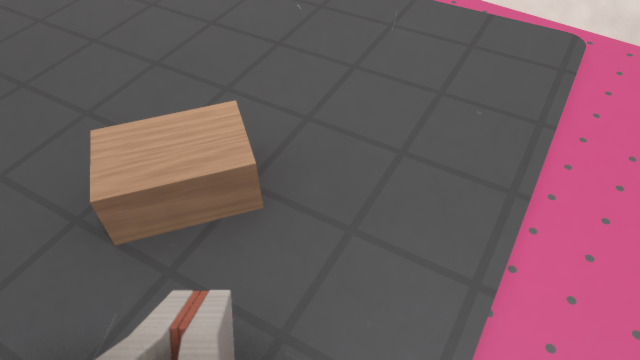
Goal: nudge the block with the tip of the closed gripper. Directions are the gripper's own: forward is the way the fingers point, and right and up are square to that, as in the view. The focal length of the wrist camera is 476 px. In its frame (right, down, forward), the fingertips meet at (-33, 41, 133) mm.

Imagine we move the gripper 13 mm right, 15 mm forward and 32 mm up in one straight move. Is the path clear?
Yes
